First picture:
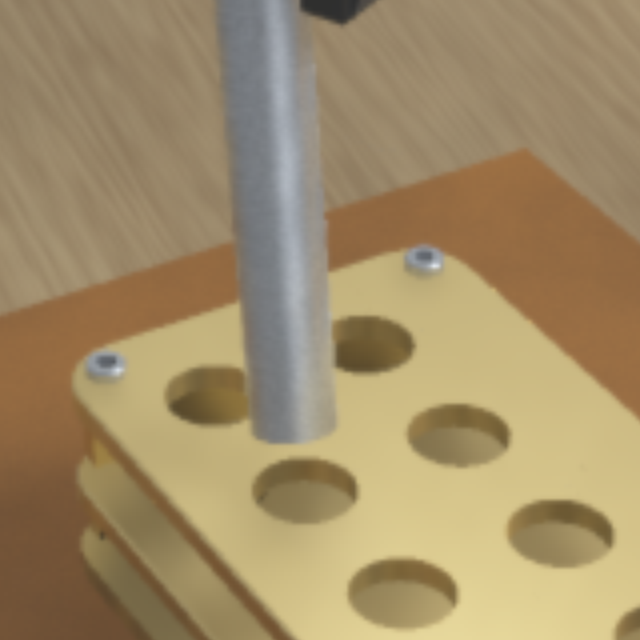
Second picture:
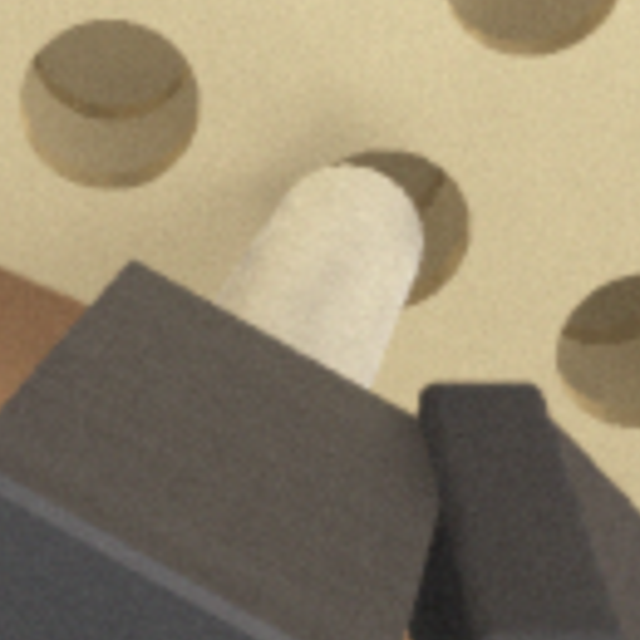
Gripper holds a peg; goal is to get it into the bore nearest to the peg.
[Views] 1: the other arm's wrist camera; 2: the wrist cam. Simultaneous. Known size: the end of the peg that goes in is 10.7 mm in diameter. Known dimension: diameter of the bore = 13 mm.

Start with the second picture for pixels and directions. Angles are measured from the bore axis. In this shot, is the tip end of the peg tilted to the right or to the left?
It's tilted to the right.

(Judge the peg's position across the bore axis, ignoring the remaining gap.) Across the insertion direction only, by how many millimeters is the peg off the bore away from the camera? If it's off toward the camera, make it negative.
-2.8 mm

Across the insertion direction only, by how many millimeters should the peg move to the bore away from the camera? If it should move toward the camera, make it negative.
+2.8 mm

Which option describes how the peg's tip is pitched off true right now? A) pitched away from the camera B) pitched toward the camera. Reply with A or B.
A

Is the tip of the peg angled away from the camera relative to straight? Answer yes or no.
yes

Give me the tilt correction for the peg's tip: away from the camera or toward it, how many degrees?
Toward the camera, 11°

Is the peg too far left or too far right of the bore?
left

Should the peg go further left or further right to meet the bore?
right
